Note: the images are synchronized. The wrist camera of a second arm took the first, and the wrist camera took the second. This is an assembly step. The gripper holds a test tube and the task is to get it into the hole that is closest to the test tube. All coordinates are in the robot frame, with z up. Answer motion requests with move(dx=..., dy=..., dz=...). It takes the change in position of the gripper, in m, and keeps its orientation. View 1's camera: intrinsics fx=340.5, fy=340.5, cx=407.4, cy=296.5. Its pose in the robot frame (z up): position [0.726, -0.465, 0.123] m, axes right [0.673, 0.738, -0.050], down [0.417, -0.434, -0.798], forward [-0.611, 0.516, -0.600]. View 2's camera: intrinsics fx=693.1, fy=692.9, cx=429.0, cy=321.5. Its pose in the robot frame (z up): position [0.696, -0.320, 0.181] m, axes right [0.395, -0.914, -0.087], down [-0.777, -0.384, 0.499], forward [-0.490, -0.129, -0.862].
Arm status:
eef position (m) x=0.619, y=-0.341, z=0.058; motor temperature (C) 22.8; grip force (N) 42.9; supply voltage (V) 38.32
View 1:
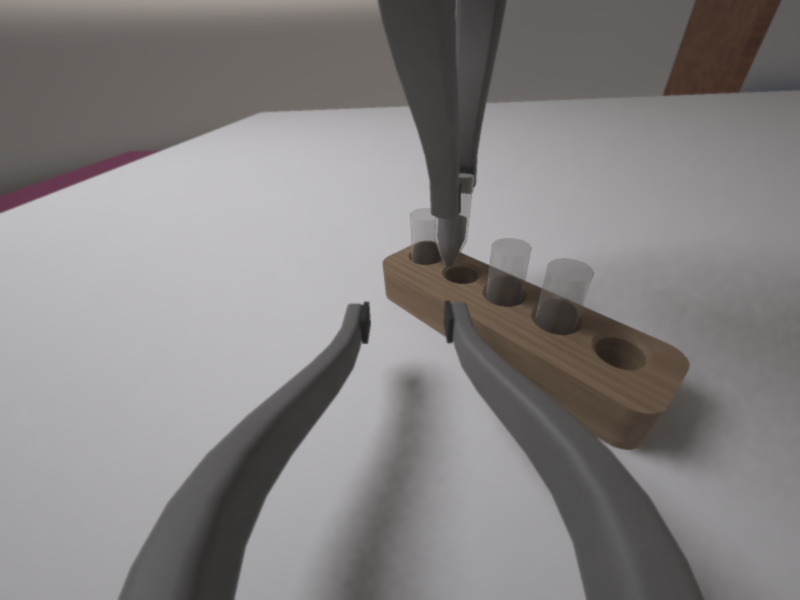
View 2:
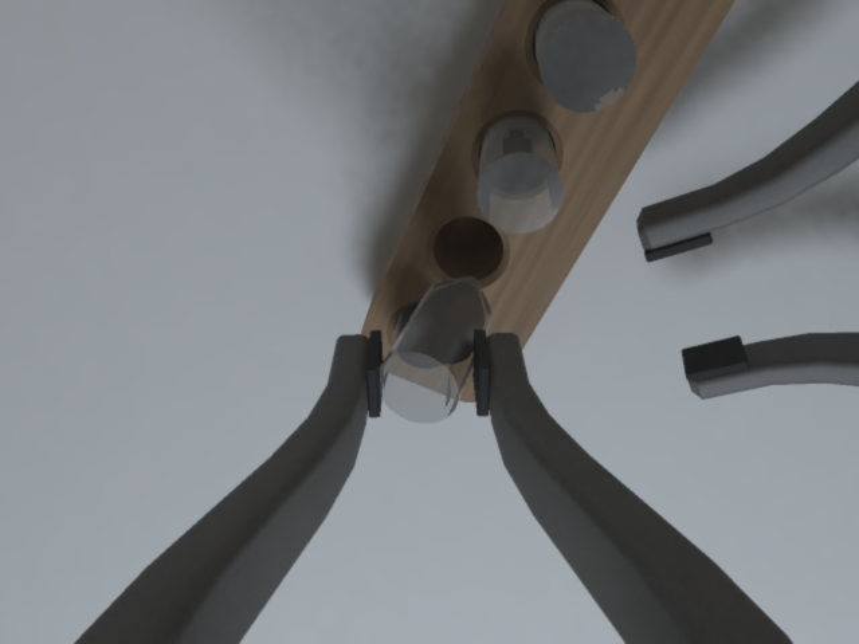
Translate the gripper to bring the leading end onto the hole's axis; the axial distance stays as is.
move(dx=0.006, dy=0.004, dz=0.000)
